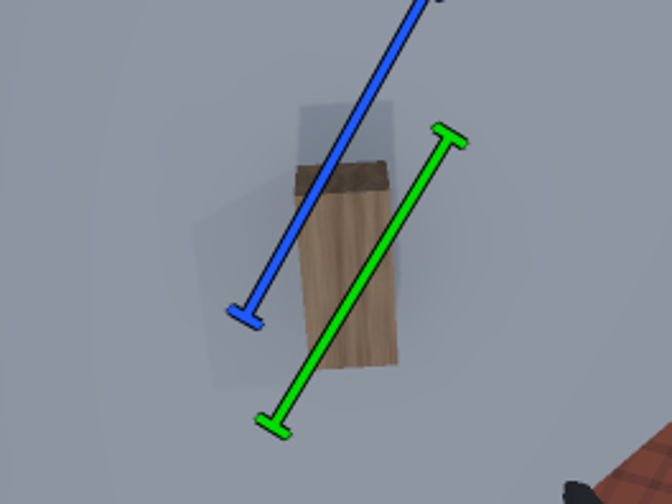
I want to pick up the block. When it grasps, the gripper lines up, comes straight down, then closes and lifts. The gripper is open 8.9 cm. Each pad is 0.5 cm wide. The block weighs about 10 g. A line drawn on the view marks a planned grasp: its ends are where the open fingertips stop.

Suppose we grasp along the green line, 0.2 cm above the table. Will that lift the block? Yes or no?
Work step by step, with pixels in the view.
Open fingertips: [272, 426] and [449, 135]
Way in: clear.
The fingers overlap it by 1.6 cm from their tips.
They meet a corner or a slope.
That's too steep for friction to hold.
Answer: No
